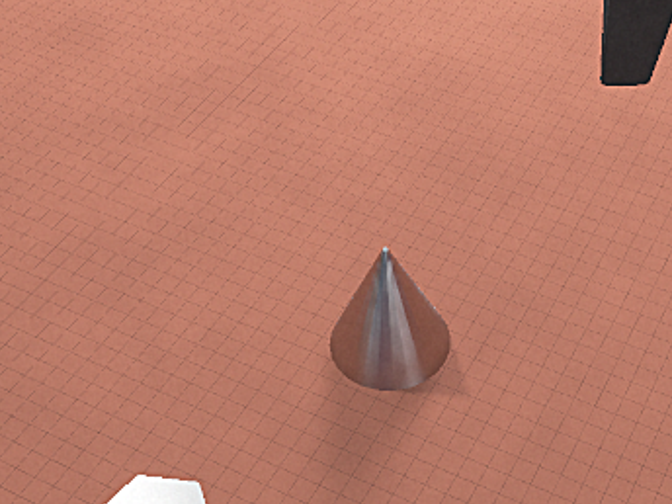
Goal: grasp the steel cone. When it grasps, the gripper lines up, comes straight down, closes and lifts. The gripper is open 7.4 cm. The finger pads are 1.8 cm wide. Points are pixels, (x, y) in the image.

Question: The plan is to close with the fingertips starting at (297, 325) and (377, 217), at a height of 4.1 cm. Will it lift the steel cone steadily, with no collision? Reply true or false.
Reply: false
